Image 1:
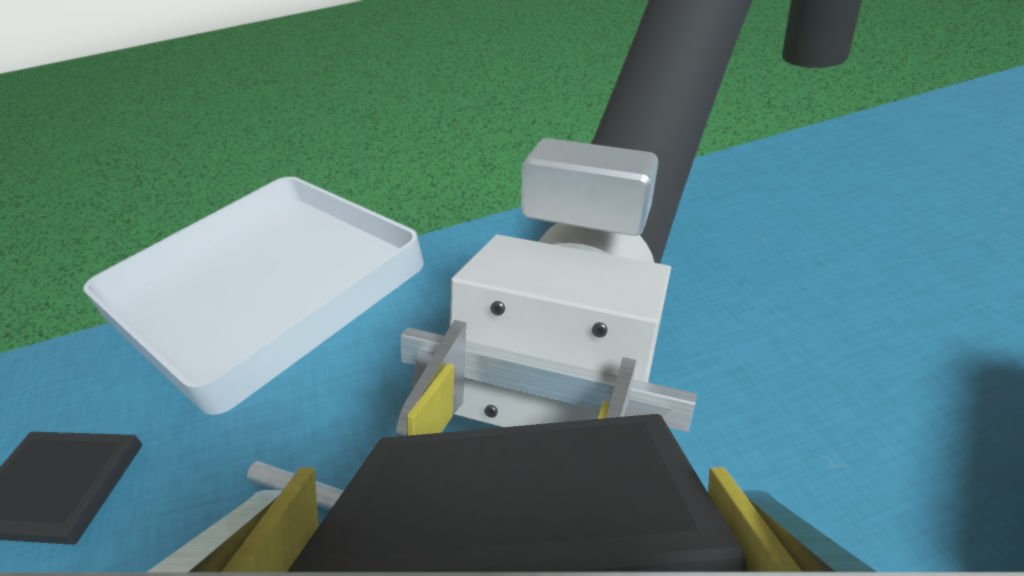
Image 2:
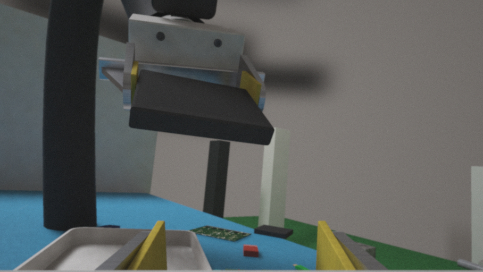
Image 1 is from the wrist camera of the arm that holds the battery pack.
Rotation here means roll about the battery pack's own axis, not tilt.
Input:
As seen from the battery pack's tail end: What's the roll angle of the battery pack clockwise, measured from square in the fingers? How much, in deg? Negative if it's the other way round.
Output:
-6
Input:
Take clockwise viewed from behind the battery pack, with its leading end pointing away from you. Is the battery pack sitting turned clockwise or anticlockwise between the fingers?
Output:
anticlockwise
